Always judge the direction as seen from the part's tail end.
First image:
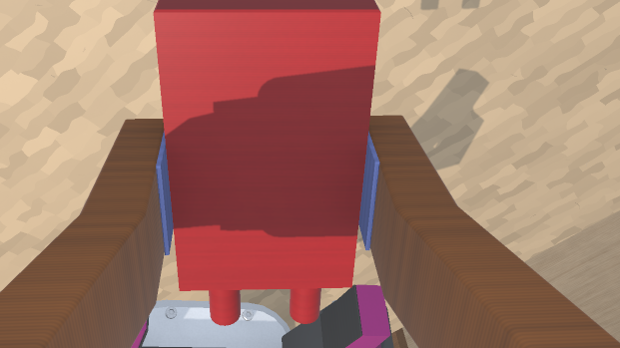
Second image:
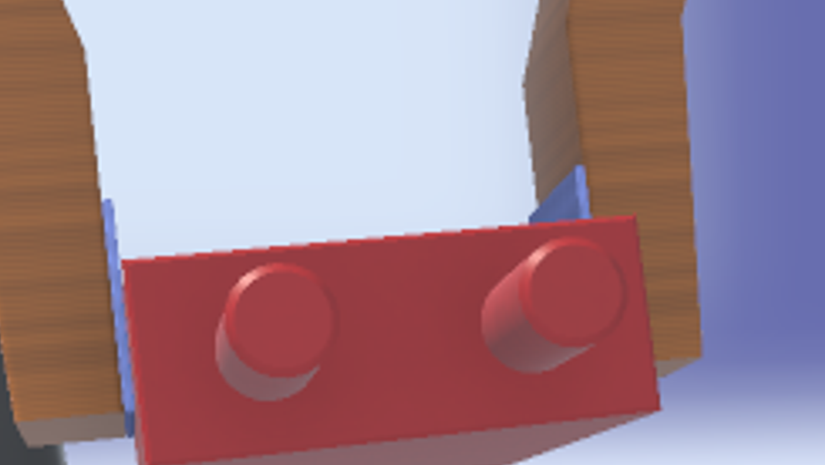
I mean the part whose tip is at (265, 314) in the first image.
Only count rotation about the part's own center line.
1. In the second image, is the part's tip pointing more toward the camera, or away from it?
Toward
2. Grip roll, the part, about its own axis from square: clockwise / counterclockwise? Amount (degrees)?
Clockwise, 1°
